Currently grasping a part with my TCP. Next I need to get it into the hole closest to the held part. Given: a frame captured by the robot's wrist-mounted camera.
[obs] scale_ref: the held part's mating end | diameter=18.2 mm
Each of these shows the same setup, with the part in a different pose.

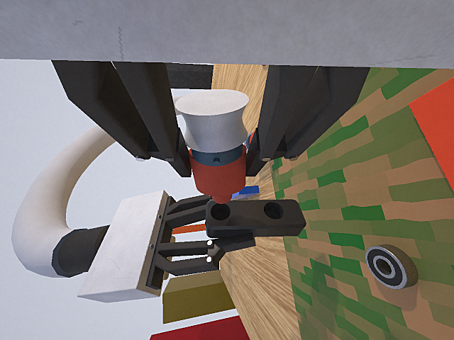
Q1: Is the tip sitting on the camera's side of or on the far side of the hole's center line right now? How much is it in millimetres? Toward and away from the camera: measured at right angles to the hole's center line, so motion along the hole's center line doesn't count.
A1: Far side, 1 mm
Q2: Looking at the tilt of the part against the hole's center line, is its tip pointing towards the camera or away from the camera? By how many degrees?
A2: Towards, 4°
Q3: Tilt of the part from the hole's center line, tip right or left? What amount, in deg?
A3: Right, 5°
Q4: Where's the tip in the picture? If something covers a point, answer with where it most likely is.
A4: (222, 196)
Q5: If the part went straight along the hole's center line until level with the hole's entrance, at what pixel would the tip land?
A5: (221, 210)

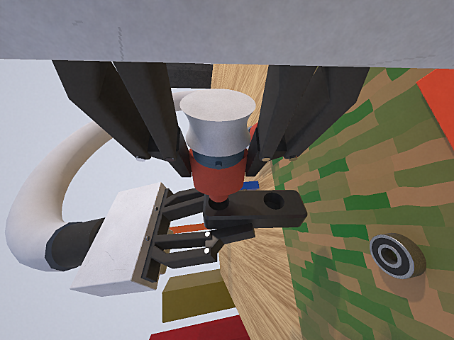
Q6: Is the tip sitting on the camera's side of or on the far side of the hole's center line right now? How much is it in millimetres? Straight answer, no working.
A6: 0 mm
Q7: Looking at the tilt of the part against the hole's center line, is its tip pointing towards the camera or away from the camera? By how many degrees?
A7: 0°
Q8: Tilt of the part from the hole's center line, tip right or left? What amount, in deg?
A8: 0°
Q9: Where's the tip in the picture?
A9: (218, 194)
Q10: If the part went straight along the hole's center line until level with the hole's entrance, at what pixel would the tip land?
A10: (218, 201)

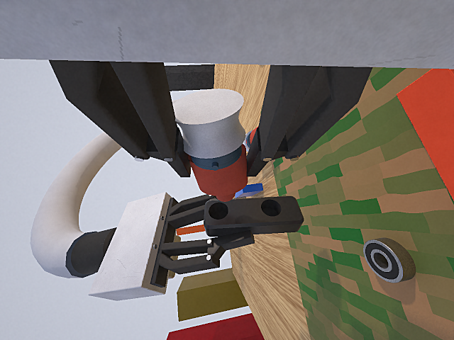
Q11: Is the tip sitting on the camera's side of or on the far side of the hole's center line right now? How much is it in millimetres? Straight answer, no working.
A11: 0 mm
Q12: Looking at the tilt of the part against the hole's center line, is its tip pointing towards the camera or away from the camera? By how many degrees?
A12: 0°
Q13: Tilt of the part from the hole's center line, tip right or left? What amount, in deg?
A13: Right, 5°
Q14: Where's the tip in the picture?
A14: (225, 193)
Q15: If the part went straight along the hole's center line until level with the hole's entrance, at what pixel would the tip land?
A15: (226, 209)

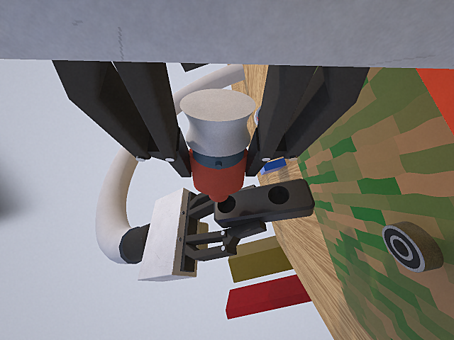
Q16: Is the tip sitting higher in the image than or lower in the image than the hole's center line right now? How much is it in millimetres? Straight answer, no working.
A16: Lower, 3 mm
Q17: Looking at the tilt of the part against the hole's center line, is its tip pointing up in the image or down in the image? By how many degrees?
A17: Down, 9°
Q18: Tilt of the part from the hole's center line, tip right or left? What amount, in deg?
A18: Left, 19°
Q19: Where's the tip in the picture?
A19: (218, 194)
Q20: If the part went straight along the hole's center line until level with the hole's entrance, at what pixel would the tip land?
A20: (227, 206)

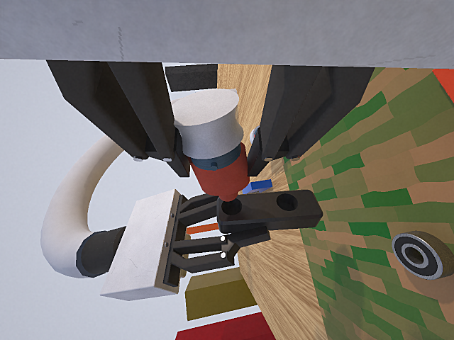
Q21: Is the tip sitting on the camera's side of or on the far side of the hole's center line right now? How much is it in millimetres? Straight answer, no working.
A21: Far side, 3 mm
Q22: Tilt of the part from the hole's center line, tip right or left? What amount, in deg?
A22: Right, 6°
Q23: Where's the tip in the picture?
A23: (228, 193)
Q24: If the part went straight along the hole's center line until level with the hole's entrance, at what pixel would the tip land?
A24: (229, 203)

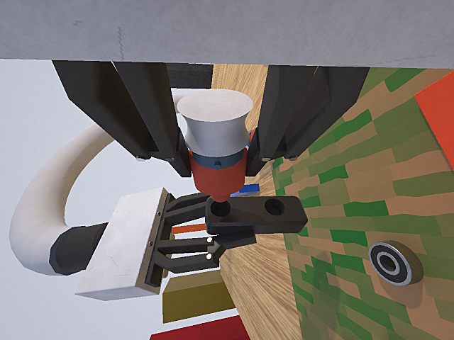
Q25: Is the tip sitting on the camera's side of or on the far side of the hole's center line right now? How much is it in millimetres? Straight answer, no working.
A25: Far side, 3 mm
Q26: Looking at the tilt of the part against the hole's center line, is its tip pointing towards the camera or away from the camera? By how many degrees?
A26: 0°
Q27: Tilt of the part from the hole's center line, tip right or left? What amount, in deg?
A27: Right, 2°
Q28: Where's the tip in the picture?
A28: (220, 194)
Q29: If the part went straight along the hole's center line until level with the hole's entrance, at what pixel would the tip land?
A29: (220, 205)

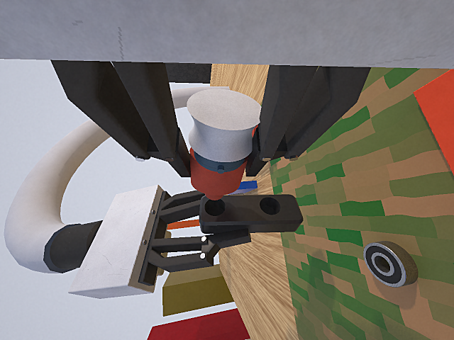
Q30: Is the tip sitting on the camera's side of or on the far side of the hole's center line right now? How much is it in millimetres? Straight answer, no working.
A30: Far side, 6 mm
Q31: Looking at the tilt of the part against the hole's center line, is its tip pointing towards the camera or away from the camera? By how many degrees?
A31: Away, 3°
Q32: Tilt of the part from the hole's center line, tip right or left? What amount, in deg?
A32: Left, 6°
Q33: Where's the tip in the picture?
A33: (214, 192)
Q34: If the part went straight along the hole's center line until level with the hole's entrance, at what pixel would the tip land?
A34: (214, 201)

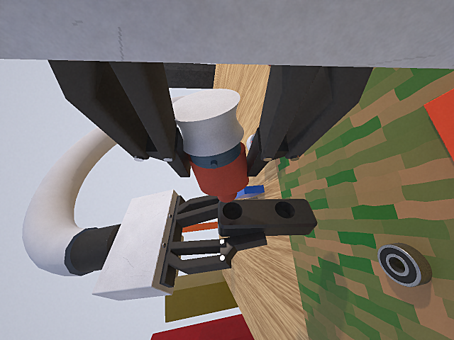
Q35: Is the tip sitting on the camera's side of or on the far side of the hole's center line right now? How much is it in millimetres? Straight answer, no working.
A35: Far side, 1 mm
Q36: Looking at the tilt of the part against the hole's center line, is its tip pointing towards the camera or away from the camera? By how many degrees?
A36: Towards, 1°
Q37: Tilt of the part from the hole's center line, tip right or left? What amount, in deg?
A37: Right, 11°
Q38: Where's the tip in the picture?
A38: (227, 194)
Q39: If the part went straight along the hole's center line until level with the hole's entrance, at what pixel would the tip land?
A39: (226, 209)
